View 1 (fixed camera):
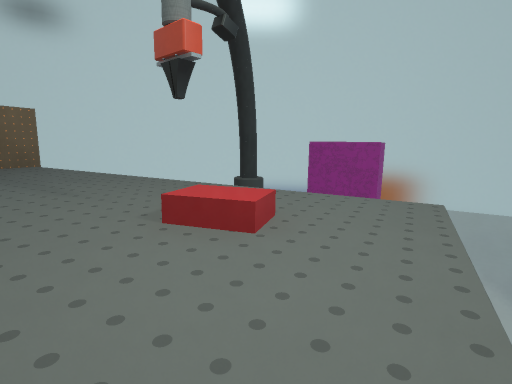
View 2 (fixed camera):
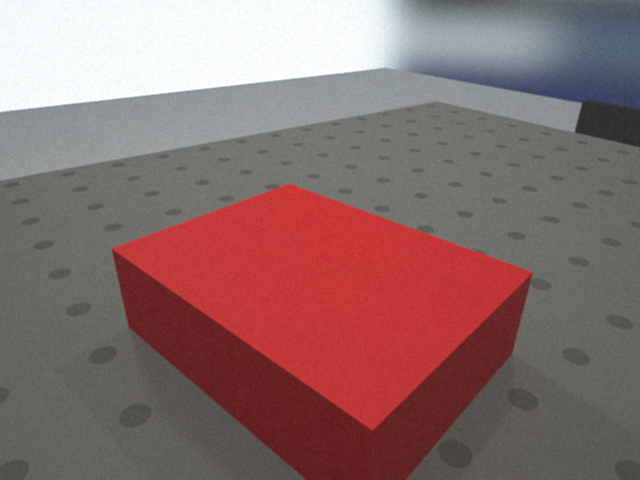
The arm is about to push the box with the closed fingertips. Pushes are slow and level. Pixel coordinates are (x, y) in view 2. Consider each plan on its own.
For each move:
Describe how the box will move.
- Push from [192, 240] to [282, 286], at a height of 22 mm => It slides along with almost no turn.
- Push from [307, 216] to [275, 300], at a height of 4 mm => It slides, and turns counterclockwise by about 30° (seen from above).
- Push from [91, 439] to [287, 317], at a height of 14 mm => It slides, and turns clockwise by about 20° (seen from above).
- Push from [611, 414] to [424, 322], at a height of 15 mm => It slides, and turns counterclockwise by about 10° (seen from above).
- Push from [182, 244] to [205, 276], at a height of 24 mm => It slides, and turns counterclockwise by about 10° (seen from above).
